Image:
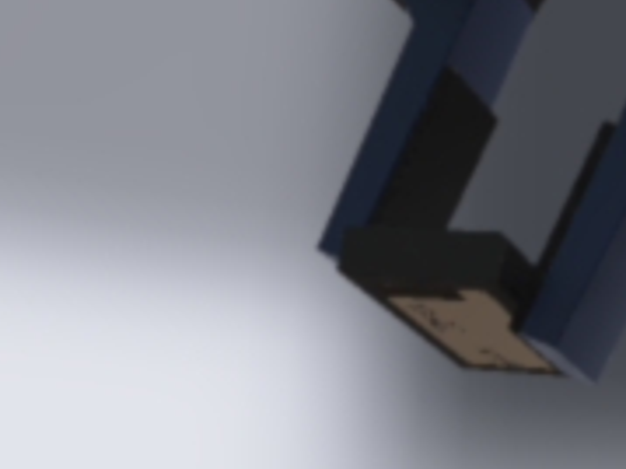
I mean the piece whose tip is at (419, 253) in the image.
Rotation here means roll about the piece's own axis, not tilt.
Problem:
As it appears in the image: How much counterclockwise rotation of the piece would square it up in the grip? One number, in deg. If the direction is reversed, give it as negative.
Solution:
-18
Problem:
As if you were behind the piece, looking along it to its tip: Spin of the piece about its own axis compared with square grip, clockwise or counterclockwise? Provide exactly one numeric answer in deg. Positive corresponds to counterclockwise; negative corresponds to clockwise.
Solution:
-18
